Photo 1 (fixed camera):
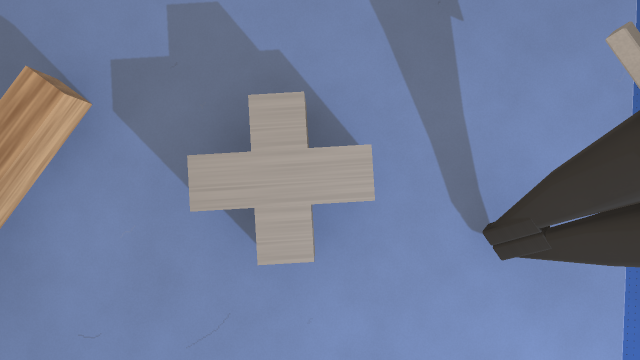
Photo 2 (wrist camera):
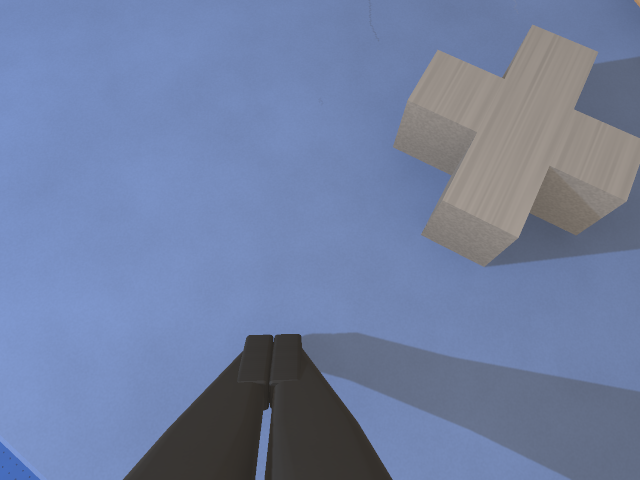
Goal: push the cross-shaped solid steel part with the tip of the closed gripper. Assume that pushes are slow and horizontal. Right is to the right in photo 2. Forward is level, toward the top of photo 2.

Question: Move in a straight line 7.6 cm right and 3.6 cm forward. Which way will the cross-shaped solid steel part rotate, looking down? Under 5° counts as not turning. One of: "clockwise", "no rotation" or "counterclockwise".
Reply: counterclockwise

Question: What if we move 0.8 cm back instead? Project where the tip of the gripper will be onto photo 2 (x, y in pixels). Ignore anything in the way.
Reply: (273, 371)
